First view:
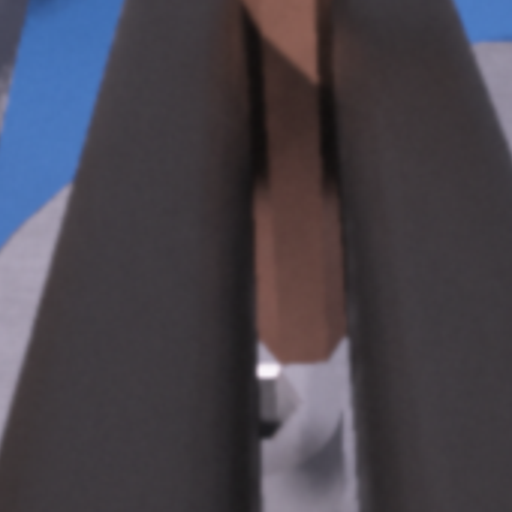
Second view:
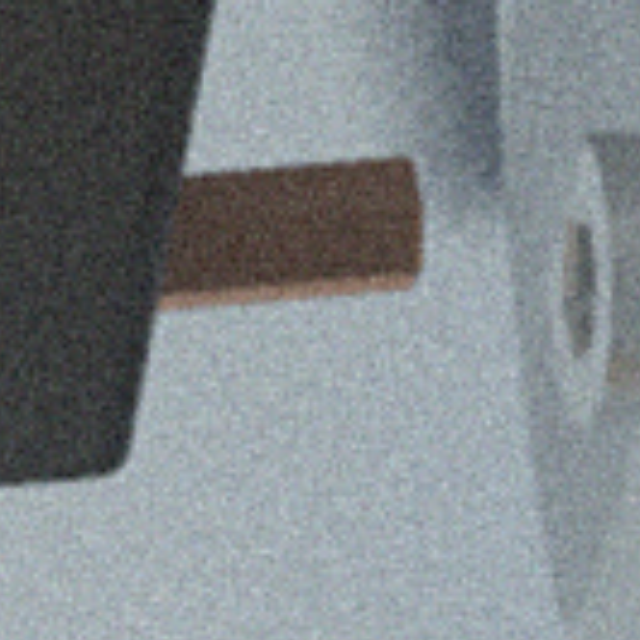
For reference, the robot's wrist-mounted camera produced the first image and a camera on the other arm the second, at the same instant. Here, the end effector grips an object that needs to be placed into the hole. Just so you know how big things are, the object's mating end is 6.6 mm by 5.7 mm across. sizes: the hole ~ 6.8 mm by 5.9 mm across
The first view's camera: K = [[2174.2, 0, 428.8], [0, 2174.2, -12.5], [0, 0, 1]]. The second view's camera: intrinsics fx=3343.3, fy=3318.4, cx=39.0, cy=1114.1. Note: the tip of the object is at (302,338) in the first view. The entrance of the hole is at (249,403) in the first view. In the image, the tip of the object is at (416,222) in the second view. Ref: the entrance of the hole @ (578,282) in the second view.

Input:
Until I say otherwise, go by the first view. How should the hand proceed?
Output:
Swing the object's back end 2° toward the viewer, pivoting on its tip. Roll it 4° clockwise, as seen from its back end. Shift the object 4.1 mm to the left. Then push it straight in.
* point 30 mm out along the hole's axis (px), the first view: (226,104)
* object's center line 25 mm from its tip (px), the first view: (290,68)
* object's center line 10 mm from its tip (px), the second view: (208,240)
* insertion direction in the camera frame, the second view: [1.00, -0.07, 0.05]
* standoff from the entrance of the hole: 7.3 mm
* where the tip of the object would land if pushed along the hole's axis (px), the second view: (565,213)
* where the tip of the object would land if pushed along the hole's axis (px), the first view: (306,403)
